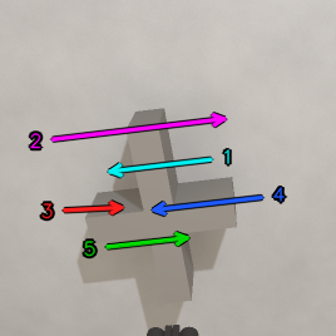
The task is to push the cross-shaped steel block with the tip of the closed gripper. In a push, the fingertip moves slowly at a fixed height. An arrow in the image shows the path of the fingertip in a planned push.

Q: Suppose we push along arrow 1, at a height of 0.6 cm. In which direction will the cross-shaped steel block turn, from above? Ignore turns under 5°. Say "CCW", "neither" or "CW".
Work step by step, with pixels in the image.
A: The push goes from (210, 159) to (110, 171).
In the image, it goes mostly left.
The center of mass is at (164, 209). Projected to the push's height, it's at (166, 201).
The push's line passes above the center of mass.
Pushing left, above the center of mass, turns it counterclockwise.
Answer: CCW
